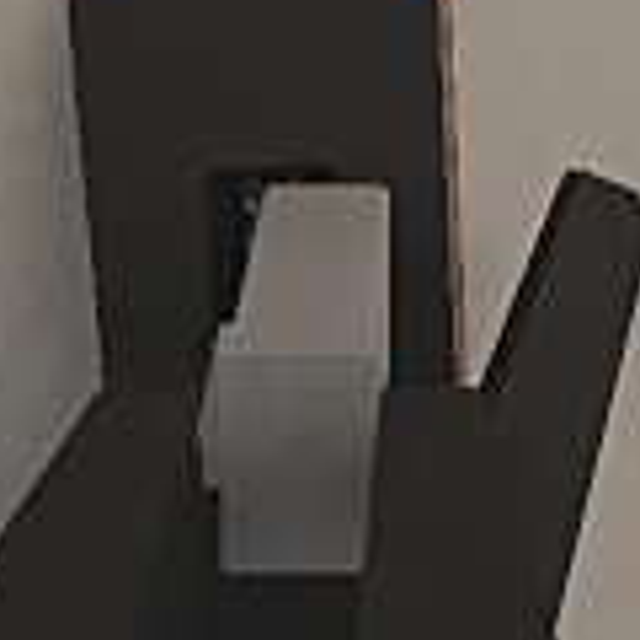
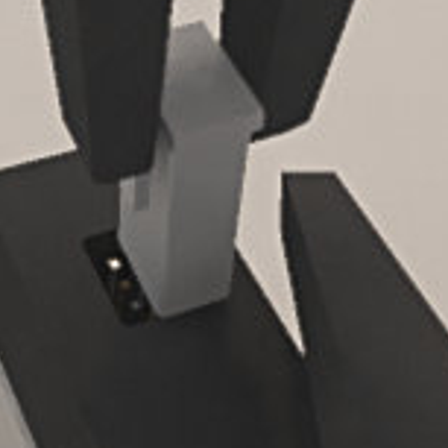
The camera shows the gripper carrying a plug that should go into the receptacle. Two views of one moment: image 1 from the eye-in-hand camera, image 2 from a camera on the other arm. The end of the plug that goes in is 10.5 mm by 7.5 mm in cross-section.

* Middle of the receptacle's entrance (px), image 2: (138, 271)
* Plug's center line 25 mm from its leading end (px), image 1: (299, 461)
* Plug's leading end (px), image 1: (327, 266)
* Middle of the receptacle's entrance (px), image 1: (273, 250)
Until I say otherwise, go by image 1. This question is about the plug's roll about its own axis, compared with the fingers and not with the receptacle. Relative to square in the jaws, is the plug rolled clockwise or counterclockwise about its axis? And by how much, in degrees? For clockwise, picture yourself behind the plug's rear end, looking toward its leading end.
0.0°
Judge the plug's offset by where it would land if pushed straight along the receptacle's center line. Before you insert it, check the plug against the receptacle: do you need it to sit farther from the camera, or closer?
Closer
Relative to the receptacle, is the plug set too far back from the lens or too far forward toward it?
Too far back from the lens, 0.8 mm.
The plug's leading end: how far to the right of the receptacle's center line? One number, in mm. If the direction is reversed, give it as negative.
+3.2
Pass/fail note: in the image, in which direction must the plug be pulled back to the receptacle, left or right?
Left
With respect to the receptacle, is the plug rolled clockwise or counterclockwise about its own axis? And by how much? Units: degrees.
Clockwise, 2.3°
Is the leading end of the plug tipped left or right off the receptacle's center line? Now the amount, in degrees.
Right, 4.2°
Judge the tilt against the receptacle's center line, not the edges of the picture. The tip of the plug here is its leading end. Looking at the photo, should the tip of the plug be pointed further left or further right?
It should be pointed further left.
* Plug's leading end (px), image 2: (172, 266)
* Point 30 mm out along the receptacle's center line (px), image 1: (272, 515)
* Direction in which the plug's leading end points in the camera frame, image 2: [-0.03, 0.77, 0.63]
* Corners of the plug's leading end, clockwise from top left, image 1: (262, 183), (389, 183), (390, 347), (266, 347)
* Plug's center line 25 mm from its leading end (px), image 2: (188, 78)
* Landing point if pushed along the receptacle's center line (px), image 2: (172, 270)
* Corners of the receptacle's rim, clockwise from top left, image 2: (78, 239), (151, 218), (200, 304), (124, 329)
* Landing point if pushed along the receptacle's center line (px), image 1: (327, 262)
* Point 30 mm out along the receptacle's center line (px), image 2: (183, 44)
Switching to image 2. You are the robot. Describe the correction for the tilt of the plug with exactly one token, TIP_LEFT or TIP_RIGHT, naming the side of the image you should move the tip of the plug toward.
TIP_LEFT
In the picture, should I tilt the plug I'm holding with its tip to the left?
Yes
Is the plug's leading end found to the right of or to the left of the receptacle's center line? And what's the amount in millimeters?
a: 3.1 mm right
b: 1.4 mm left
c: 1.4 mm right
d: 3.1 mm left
a
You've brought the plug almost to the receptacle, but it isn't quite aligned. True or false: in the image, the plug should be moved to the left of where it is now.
True
